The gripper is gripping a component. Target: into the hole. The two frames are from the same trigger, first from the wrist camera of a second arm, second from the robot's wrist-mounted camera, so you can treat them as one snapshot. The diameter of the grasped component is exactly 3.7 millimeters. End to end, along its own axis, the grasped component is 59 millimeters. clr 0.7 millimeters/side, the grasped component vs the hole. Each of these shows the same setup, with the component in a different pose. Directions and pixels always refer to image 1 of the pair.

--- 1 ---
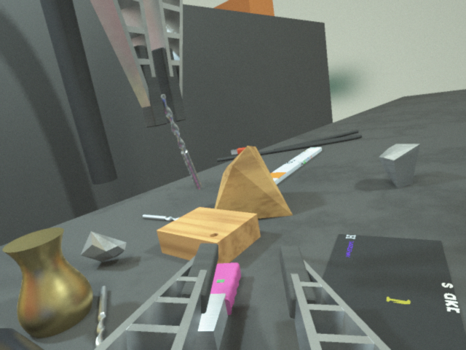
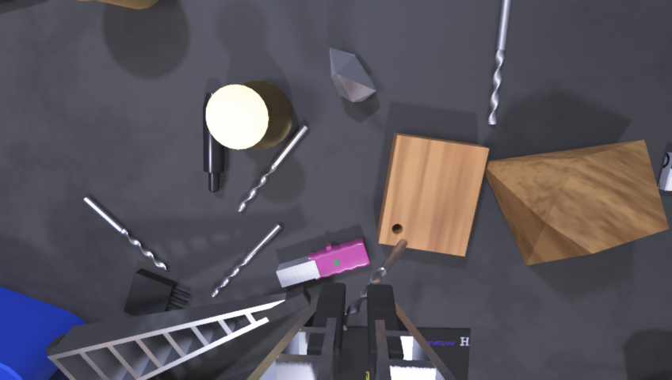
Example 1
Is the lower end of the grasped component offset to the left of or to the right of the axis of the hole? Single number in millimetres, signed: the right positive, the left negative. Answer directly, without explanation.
-3.3
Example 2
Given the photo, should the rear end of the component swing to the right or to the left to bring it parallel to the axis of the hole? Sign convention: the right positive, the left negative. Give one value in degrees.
8.6
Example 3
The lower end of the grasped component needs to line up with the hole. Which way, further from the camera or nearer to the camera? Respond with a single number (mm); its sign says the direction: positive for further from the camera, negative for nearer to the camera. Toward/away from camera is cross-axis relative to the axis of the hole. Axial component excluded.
-2.2
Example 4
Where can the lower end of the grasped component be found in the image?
[199, 187]
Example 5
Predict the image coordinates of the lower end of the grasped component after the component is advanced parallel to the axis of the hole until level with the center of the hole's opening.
[208, 234]

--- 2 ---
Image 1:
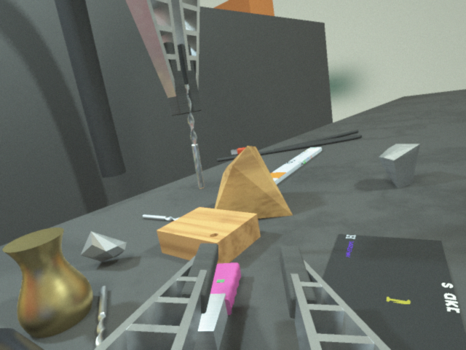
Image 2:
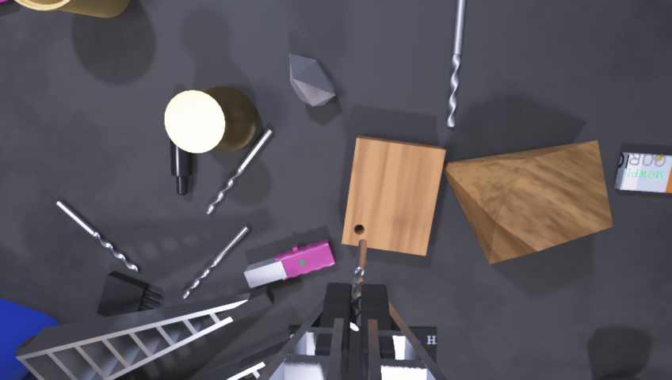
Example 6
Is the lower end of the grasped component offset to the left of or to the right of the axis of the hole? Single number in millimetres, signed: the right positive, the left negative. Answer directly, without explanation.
-1.9
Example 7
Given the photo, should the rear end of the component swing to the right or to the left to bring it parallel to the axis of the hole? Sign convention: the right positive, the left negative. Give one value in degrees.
-2.0
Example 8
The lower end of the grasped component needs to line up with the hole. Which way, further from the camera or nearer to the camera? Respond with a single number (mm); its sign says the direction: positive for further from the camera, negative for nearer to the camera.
-3.5
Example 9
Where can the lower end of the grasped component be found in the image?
[201, 187]
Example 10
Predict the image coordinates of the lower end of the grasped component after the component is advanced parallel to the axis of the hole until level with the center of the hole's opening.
[210, 233]

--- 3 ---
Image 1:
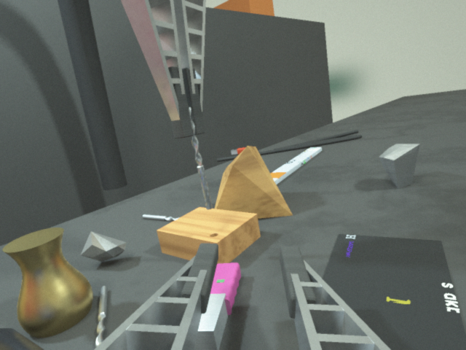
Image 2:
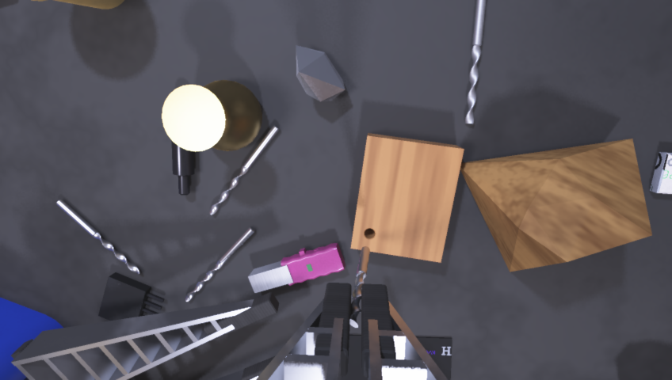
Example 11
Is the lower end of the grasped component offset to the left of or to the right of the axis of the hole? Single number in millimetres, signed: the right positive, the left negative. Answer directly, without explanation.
0.3
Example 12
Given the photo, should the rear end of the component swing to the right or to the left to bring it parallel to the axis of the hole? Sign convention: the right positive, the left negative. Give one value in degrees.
1.3
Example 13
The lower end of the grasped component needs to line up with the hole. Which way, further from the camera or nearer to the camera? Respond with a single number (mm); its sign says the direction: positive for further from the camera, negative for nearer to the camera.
2.1
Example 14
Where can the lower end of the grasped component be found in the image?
[209, 208]
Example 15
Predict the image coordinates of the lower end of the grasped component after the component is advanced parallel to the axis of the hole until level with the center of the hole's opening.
[214, 236]

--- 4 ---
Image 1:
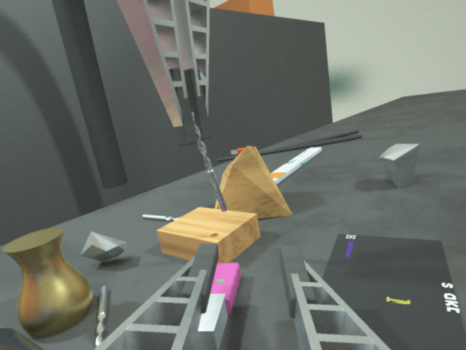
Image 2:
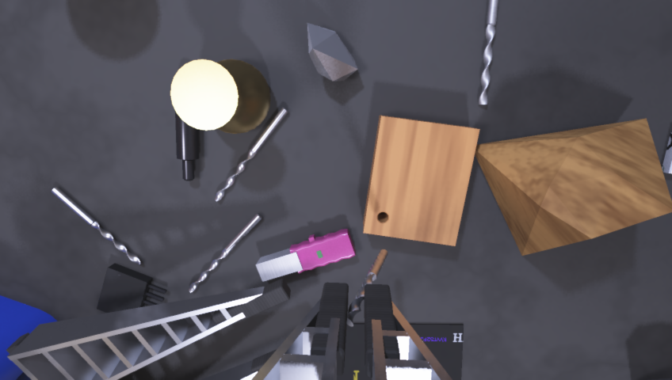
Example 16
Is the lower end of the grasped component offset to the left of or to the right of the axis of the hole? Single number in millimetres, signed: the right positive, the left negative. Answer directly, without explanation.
8.8
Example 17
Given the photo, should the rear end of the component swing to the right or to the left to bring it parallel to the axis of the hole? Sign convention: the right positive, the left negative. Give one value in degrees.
8.6
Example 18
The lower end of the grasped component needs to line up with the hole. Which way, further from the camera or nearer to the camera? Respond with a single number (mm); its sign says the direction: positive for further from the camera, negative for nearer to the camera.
6.7
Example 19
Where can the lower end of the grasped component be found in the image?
[224, 210]
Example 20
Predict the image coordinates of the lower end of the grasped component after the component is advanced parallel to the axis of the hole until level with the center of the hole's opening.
[229, 236]

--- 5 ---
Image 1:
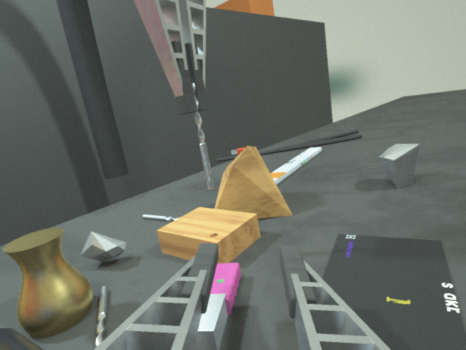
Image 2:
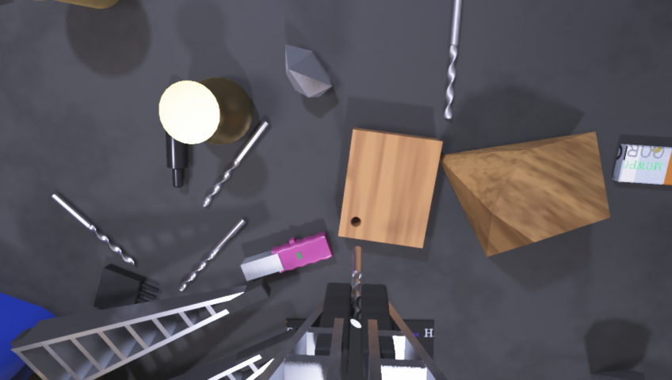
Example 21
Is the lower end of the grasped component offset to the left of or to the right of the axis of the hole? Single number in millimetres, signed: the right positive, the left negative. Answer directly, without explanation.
3.5
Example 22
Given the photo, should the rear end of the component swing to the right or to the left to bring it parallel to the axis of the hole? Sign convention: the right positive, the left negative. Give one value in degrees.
0.0
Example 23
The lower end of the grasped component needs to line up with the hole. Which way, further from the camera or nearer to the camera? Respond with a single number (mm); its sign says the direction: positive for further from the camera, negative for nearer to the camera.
1.4
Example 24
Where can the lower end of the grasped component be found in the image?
[211, 188]
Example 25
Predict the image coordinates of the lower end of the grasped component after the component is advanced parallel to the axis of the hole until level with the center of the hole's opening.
[219, 234]
